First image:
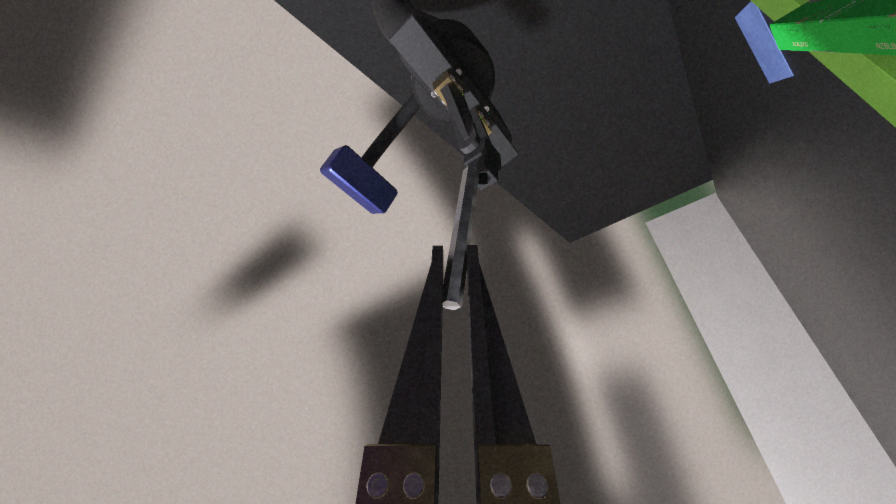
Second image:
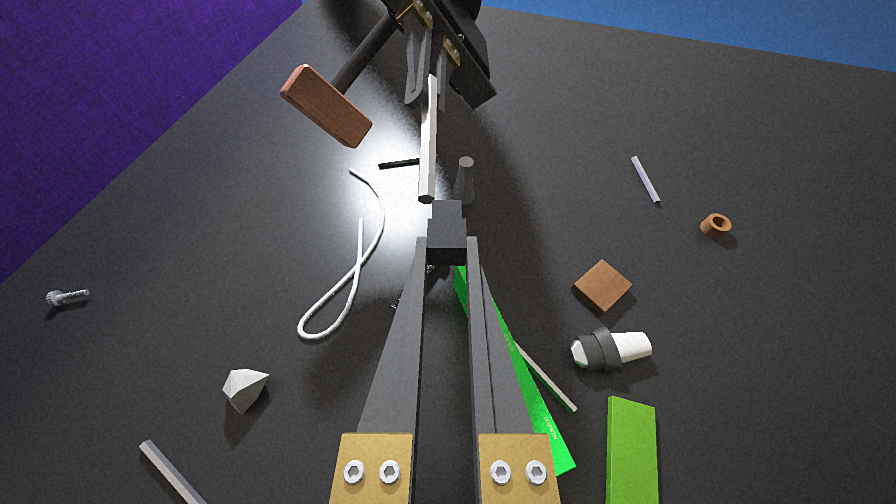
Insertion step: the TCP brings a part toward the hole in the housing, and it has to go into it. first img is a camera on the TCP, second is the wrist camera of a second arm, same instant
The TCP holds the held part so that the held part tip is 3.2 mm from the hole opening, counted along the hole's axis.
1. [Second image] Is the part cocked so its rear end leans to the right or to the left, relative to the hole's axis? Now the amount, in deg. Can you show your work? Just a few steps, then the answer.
Leading end at [426, 200]
50 mm back along its center line: [428, 113]
If it were straight, that would be at [429, 122]
The difference has a component of 0.9 px to the left
At about 2.03 px/mm, that's 0.9 / 2.03 = 0.4 mm
Its rear end leans asin(0.4 / 50) = 0° that way
Final answer: 0°

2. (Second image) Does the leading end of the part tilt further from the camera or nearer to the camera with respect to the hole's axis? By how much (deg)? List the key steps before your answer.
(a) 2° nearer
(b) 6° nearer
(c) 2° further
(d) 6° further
Leading end at [426, 200]
50 mm back along its center line: [428, 113]
If it were straight, that would be at [429, 122]
The difference has a component of 8.5 px nearer to the camera
At about 1.68 px/mm, that's 8.5 / 1.68 = 5.1 mm
Its rear end leans asin(5.1 / 50) = 6° that way, so its leading end points further from the camera
Final answer: d

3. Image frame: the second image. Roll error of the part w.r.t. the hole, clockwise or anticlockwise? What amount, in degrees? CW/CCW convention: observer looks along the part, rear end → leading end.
Clockwise, 18°
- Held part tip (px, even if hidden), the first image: [471, 171]
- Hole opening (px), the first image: [482, 178]
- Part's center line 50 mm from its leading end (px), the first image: [458, 252]
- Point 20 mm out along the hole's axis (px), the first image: [483, 204]
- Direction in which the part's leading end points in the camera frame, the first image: [0.14, -0.77, 0.62]
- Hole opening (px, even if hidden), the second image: [446, 207]
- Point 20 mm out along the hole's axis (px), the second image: [447, 172]
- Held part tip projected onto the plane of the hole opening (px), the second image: [425, 206]
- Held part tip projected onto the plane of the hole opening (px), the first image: [471, 167]

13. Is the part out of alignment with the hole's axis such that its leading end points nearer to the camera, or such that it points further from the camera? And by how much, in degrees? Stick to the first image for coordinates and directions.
Nearer, 3°

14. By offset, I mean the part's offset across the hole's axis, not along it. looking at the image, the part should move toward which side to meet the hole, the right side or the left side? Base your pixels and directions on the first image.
the right side

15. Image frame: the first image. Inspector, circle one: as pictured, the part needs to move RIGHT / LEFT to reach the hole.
Right
